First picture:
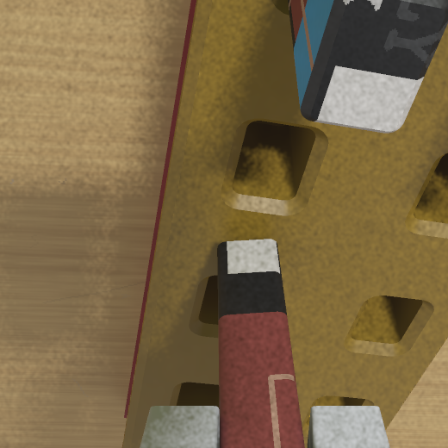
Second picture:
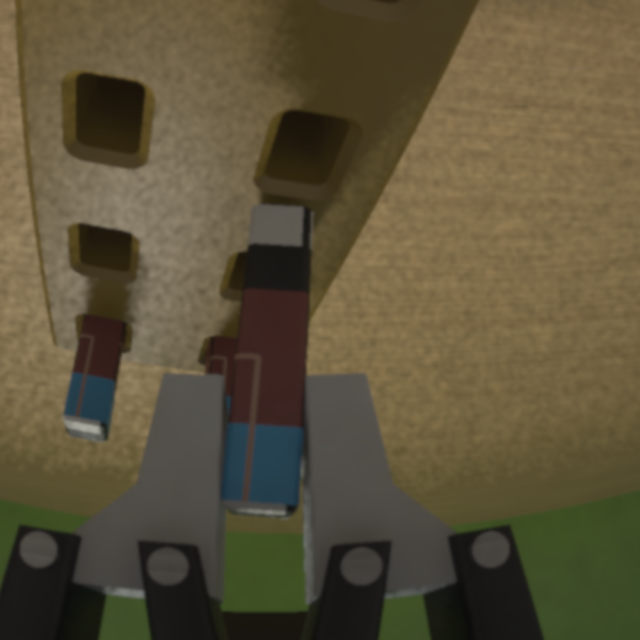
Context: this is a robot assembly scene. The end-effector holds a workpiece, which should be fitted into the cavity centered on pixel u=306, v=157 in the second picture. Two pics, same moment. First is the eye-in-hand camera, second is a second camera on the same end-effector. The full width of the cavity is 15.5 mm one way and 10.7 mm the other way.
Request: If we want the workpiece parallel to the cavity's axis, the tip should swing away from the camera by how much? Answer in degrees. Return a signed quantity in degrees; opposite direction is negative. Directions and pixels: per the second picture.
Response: 5

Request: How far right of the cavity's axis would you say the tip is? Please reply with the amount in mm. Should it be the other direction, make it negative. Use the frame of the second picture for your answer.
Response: -4

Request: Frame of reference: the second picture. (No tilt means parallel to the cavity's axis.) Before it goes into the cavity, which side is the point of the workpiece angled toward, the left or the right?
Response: It's angled toward the right.

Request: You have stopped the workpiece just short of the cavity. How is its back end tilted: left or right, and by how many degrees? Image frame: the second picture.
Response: Left, 3°

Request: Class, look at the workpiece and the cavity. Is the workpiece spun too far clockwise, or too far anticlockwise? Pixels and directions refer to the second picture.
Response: anticlockwise

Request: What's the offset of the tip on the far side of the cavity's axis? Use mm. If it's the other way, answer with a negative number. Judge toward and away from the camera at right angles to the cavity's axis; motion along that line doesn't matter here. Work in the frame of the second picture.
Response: 14

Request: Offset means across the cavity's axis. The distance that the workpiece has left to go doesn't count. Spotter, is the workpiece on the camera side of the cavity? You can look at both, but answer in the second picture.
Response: No
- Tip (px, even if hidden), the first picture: [247, 268]
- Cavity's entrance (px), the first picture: [230, 309]
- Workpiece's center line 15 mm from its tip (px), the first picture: [253, 342]
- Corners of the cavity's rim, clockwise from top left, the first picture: [209, 280], [267, 287], [250, 336], [196, 330]
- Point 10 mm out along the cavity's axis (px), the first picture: [229, 358]
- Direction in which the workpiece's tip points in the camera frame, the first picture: [-0.08, -0.51, 0.86]
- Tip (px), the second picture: [281, 226]
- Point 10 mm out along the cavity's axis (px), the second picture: [307, 207]
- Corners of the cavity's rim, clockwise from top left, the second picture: [284, 115], [354, 128], [324, 194], [261, 185]
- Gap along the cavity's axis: 2 mm
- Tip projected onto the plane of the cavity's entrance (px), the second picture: [281, 216]
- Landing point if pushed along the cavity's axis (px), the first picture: [247, 258]

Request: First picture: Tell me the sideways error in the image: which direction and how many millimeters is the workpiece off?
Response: Right, 3 mm

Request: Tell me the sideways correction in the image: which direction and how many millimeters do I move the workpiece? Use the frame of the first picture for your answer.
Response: Left, 3 mm
